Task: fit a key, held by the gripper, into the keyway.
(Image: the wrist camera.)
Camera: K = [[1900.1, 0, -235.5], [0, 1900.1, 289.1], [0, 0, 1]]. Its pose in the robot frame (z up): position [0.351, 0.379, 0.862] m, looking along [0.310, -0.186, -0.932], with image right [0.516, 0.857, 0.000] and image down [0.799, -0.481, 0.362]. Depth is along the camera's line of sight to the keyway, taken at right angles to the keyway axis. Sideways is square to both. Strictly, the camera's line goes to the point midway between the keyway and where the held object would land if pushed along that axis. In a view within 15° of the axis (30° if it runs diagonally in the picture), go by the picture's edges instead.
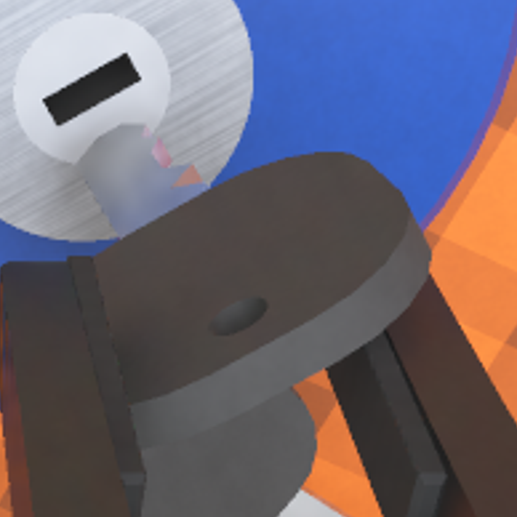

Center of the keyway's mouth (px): x=91, y=89
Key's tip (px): x=115, y=142
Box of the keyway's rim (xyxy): [41, 51, 141, 127]
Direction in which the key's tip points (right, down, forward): [-0.02, -0.35, 0.94]
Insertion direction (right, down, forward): [0.00, -0.36, 0.93]
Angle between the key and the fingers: 15°
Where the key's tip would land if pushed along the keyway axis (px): x=104, y=122
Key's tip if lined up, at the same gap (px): x=102, y=107

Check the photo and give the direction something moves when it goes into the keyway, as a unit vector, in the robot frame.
[0.00, 0.00, -1.00]

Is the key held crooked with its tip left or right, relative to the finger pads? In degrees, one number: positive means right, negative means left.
-1

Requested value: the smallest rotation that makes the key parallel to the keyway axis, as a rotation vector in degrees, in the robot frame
[1, 0, 0]

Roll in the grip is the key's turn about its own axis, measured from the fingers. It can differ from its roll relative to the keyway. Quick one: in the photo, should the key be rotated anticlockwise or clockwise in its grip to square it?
It should be rotated clockwise in its grip.

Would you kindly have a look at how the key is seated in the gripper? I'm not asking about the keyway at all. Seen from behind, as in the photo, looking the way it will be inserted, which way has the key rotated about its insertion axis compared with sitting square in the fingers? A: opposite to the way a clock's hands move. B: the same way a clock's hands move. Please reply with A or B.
A

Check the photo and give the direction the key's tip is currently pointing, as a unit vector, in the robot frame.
[0.00, -0.02, -1.00]

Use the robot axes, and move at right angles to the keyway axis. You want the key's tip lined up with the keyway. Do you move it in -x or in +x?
-x

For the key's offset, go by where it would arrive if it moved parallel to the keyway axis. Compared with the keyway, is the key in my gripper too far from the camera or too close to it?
It's too far from the camera.

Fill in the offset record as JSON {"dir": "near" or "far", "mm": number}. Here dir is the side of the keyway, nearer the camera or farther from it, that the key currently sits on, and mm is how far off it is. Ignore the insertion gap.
{"dir": "far", "mm": 3}

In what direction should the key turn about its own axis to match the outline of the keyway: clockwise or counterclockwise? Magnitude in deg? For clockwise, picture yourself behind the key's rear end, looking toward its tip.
0°
